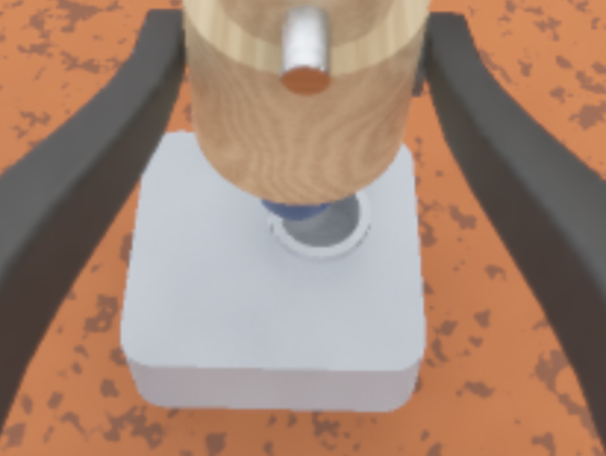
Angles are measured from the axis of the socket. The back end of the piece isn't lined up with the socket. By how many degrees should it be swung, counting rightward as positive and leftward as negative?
-2°

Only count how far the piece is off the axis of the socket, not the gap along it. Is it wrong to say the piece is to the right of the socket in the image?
Yes

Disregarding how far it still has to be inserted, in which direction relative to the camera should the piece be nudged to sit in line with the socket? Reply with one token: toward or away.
away

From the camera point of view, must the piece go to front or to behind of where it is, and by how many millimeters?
To behind, 4 mm

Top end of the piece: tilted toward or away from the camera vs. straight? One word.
away

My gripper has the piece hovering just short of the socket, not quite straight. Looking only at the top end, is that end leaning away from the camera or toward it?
Away from the camera.

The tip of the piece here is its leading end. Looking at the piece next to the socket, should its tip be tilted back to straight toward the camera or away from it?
Its tip should be tilted back away from the camera.
